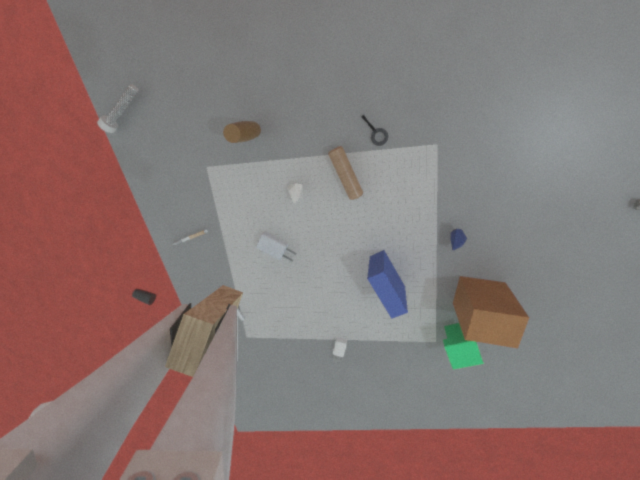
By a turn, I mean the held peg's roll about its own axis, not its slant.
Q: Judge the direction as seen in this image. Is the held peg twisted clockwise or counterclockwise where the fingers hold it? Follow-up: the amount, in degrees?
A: 19° clockwise
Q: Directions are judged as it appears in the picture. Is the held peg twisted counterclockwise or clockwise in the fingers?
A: clockwise
